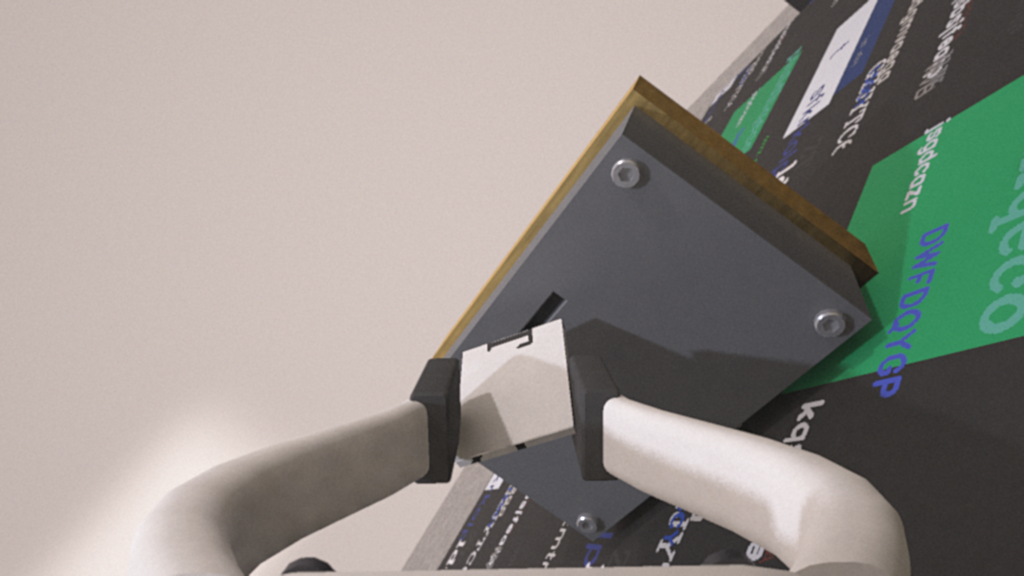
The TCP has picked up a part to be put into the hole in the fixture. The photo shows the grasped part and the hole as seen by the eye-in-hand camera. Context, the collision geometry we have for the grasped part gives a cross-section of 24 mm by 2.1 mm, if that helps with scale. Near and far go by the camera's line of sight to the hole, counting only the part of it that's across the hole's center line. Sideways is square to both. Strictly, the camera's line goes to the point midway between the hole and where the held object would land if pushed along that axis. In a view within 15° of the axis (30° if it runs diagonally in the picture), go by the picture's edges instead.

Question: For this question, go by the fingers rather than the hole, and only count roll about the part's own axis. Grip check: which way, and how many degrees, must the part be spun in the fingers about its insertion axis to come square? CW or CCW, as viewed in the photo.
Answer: CW 22°
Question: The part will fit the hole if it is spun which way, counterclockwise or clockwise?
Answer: counterclockwise
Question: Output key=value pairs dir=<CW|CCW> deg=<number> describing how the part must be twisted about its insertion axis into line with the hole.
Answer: dir=CCW deg=35
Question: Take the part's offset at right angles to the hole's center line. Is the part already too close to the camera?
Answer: Yes
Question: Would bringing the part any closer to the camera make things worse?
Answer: Yes
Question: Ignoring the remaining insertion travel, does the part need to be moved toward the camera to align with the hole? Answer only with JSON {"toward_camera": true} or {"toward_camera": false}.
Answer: {"toward_camera": false}
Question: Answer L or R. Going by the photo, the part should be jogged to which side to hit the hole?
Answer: R
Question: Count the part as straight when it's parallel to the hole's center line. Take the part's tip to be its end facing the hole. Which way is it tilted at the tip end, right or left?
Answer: left
